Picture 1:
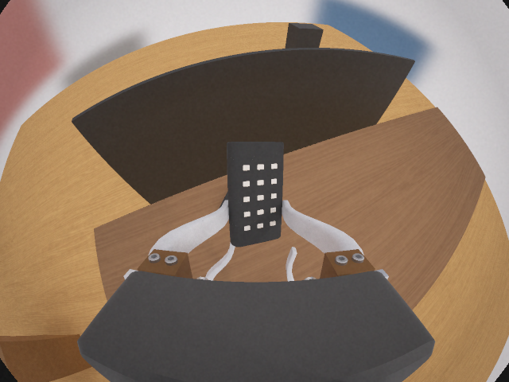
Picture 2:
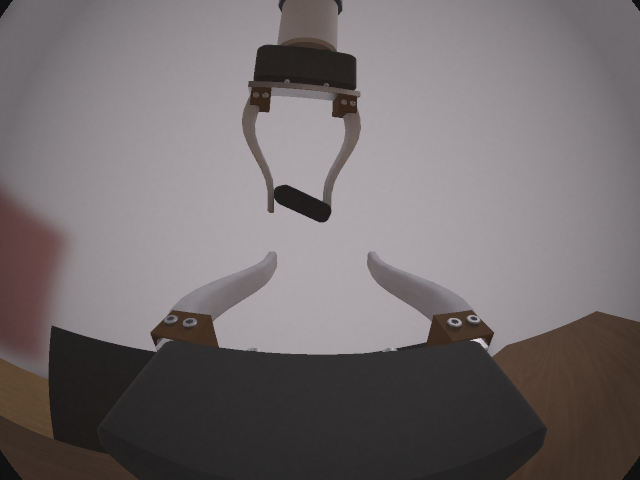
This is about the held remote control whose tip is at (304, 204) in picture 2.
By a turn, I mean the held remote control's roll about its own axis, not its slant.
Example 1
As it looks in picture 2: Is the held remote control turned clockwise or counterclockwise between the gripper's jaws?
clockwise
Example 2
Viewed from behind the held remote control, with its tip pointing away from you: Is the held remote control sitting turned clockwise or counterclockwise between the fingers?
counterclockwise
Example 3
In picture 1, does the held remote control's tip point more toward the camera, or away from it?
away
